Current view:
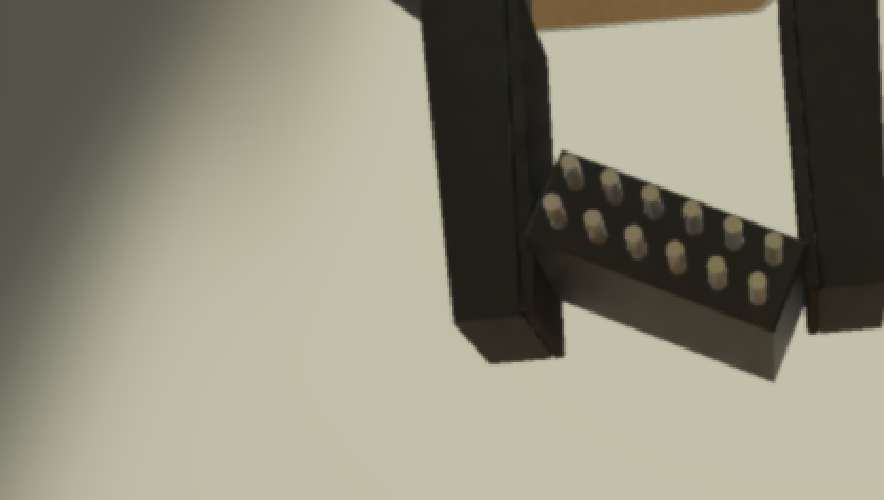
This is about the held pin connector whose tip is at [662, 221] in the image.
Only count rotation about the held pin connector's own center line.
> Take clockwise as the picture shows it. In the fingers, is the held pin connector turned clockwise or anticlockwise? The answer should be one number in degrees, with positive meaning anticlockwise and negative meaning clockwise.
-26
